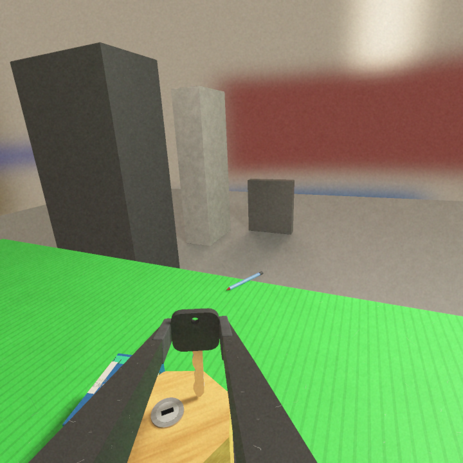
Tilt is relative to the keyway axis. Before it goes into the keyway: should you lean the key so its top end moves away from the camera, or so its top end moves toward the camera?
away
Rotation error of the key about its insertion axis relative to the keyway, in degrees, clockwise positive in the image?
+17
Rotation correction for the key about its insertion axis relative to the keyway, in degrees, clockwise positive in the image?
-17
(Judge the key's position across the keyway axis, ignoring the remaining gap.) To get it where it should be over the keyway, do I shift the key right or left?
left
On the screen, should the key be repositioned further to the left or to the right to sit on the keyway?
It should be repositioned further to the left.
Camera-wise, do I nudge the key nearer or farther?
nearer
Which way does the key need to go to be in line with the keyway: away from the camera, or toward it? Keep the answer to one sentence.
It needs to go toward the camera.
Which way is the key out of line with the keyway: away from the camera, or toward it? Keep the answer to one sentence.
It is out of line away from the camera.
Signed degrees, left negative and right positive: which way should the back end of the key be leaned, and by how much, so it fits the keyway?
-2°
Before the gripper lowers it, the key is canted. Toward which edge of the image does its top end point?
Right
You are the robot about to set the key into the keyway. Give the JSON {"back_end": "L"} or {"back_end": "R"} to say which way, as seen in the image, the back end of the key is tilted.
{"back_end": "R"}
